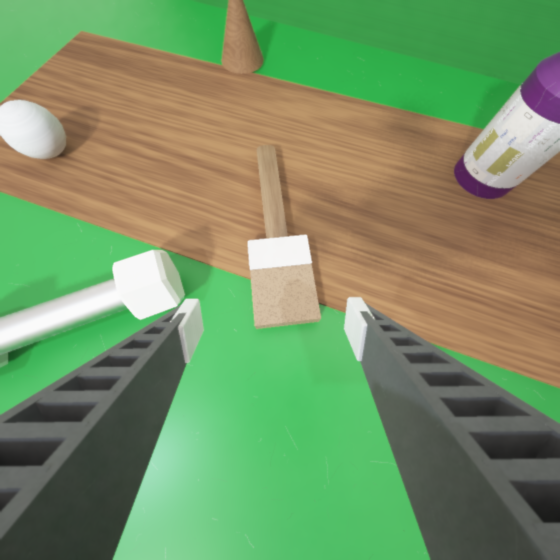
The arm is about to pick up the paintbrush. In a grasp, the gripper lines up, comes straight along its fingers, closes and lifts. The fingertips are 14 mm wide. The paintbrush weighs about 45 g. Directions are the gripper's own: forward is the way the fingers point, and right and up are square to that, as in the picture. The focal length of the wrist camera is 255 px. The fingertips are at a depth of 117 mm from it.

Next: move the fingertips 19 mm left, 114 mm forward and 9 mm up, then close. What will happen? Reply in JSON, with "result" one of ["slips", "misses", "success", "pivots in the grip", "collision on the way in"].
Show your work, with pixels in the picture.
Open fingertips: (214, 235) and (291, 235)
Their height above the table: 9 mm
Way in: a finger hits the paintbrush at (293, 248).
Answer: {"result": "collision on the way in"}
